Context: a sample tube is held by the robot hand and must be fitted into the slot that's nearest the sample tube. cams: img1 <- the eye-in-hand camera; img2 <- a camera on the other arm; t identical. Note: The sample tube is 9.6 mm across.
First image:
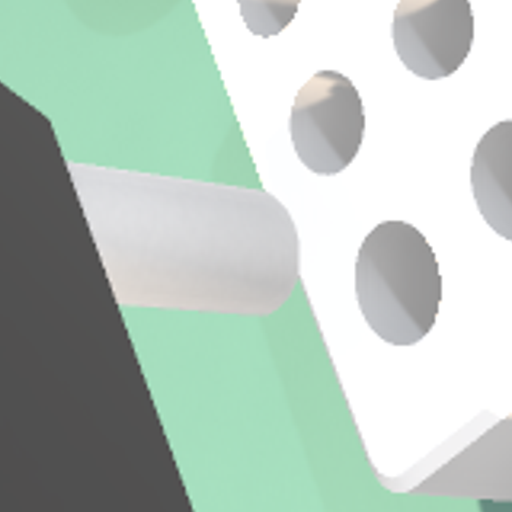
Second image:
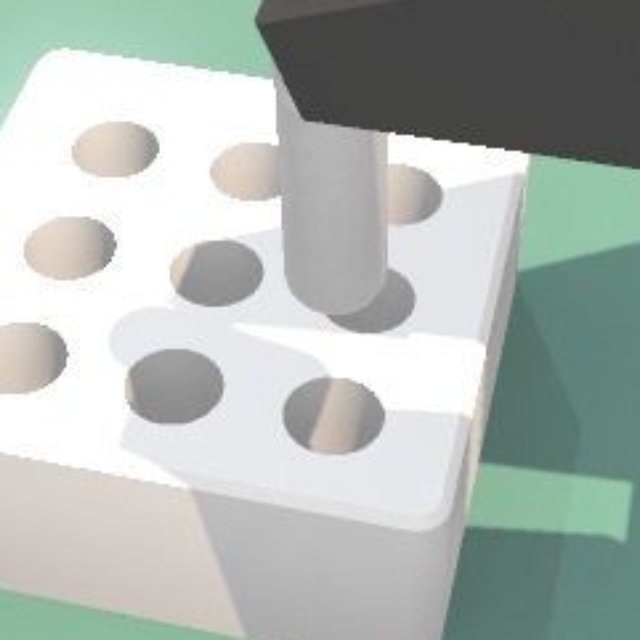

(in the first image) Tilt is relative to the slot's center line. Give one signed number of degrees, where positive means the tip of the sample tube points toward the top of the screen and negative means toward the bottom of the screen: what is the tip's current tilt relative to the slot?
4
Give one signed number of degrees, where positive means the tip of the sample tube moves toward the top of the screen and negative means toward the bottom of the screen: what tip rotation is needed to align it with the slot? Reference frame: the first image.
-4
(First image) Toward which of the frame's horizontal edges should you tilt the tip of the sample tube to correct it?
Toward the bottom edge
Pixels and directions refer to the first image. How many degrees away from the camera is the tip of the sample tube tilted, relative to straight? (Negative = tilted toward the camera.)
-5°
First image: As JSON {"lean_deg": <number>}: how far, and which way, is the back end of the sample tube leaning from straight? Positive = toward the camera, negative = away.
{"lean_deg": -5}
